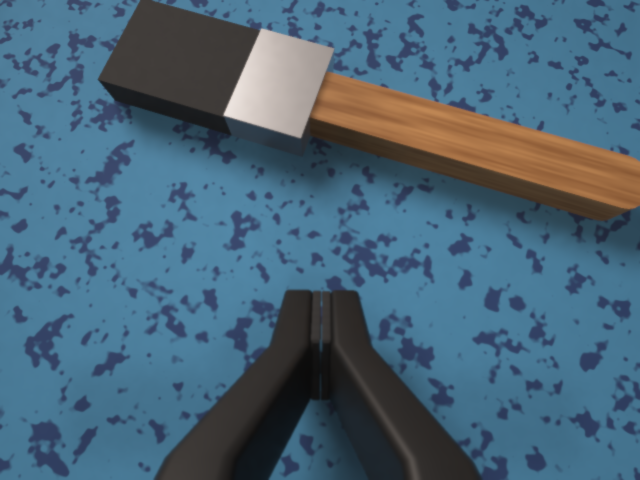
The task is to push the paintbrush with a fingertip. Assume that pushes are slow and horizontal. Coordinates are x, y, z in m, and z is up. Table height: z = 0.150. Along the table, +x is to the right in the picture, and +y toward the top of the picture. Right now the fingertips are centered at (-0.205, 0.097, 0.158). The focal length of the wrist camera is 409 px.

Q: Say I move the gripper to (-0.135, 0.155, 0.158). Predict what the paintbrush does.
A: It slides, and turns counterclockwise by about 10° (seen from above).
